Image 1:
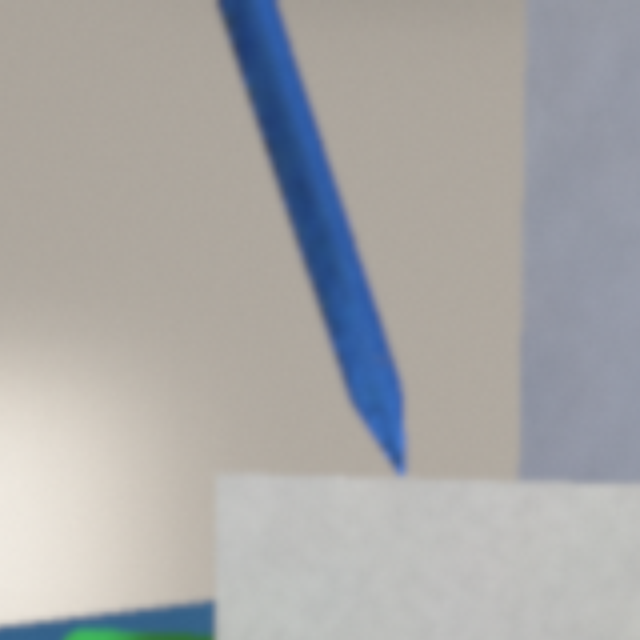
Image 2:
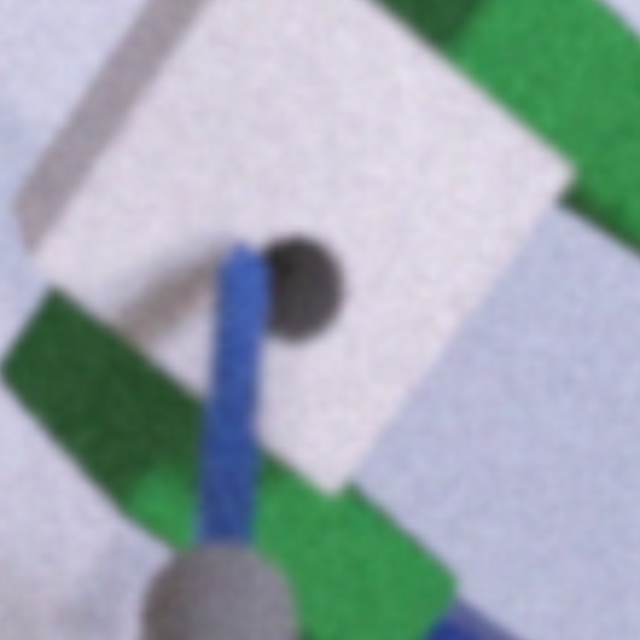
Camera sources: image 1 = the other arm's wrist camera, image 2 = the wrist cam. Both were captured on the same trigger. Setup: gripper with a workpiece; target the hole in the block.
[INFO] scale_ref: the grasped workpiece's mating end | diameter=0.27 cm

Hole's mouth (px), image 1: (392, 479)
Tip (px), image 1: (403, 475)
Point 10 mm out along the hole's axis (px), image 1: (396, 255)
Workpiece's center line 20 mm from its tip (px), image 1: (262, 49)
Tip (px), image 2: (244, 243)
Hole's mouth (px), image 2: (293, 290)
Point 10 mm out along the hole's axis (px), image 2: (315, 309)
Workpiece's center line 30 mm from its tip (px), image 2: (224, 525)
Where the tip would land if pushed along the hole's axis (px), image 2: (243, 242)
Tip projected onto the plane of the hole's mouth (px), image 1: (403, 479)

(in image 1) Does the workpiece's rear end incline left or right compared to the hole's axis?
Left

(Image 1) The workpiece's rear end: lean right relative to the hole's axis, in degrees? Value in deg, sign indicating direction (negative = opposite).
-20

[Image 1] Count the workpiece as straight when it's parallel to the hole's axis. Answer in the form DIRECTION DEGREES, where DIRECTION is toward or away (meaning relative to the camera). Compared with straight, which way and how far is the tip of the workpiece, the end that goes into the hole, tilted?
away 6

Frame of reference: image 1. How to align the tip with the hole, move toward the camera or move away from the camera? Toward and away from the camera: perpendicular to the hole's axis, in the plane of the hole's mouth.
Toward

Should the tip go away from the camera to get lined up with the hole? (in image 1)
No

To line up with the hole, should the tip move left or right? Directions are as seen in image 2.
Right

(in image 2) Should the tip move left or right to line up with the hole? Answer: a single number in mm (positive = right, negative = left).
2.7

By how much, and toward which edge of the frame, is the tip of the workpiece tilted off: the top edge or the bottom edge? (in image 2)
19° toward the top edge

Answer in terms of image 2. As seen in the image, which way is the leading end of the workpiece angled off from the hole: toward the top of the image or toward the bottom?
top
